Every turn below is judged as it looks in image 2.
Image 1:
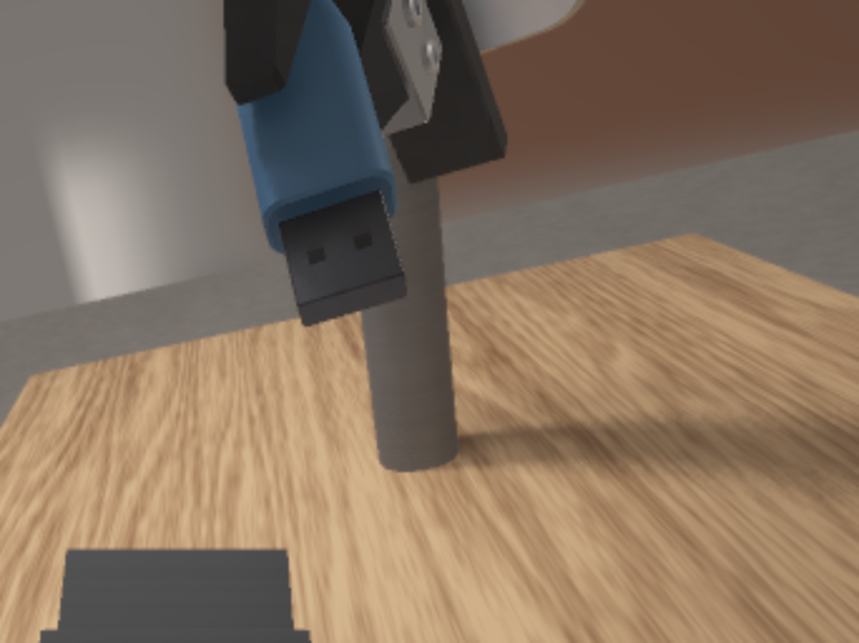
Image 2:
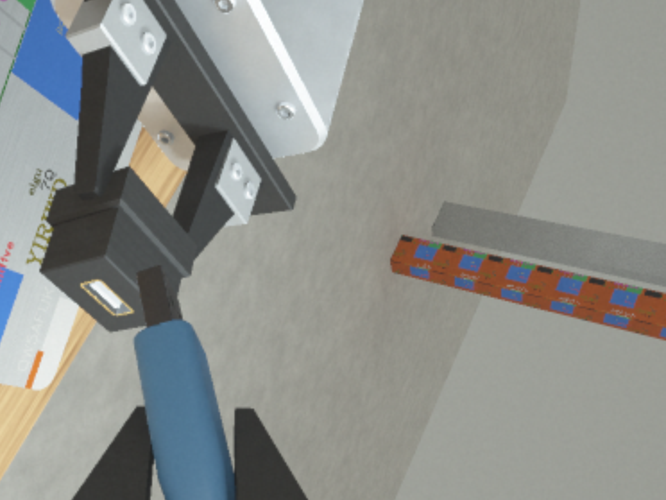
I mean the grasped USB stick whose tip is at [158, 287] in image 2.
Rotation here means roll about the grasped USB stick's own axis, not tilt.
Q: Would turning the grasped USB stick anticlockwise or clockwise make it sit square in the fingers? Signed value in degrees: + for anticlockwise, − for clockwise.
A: -13.3
